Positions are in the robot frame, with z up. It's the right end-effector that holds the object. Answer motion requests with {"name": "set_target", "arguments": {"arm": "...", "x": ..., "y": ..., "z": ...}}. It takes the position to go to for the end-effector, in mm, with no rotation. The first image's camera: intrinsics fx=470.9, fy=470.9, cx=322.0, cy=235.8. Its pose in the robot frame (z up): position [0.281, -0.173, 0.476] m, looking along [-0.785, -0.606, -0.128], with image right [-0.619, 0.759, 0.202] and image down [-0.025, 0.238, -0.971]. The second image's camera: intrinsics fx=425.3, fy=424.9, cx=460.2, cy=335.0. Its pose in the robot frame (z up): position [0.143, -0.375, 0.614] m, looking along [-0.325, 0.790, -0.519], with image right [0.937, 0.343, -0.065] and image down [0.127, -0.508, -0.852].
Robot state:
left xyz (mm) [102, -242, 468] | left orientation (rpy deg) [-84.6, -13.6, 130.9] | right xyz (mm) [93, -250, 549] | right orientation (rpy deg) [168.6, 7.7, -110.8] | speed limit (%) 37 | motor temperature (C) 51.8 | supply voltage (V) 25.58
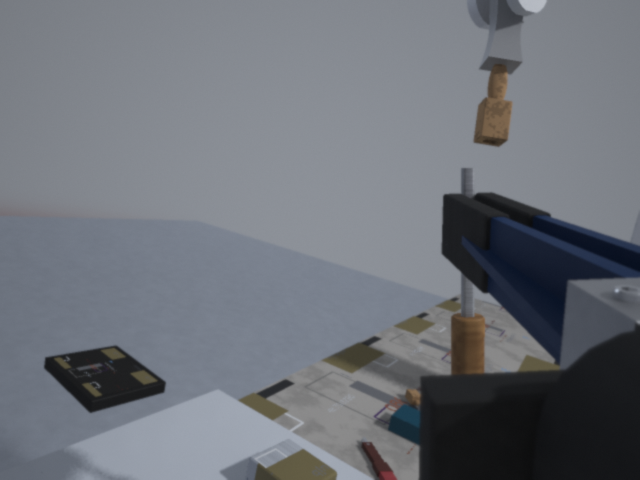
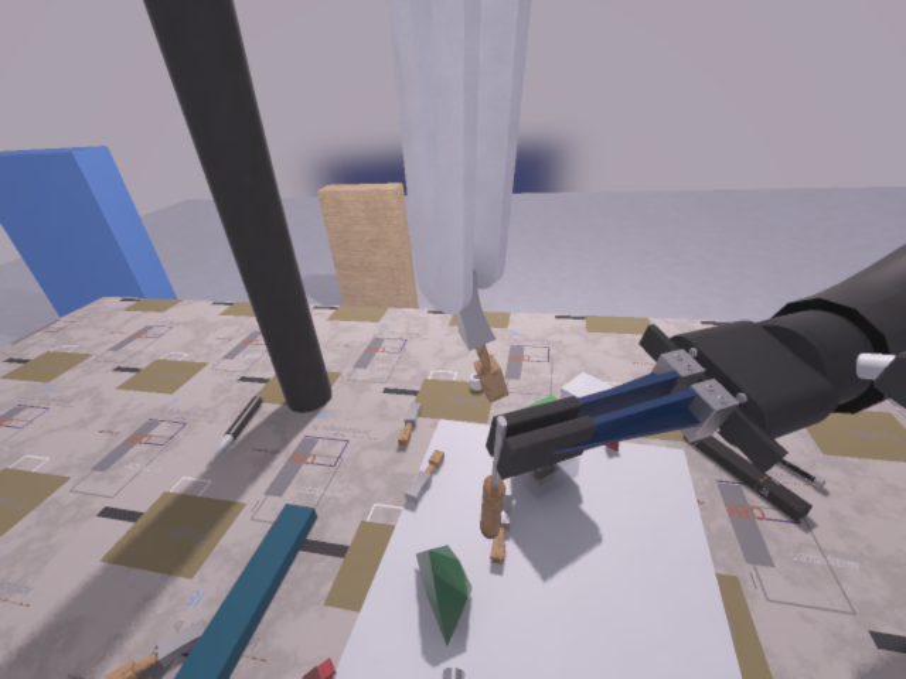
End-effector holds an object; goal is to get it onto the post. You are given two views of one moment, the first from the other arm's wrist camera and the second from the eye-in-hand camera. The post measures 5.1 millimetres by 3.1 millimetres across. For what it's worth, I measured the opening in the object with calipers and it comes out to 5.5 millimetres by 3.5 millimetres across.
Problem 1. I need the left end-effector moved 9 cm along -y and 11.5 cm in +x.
{"name": "set_target", "arguments": {"arm": "left", "x": 217, "y": -332, "z": 468}}
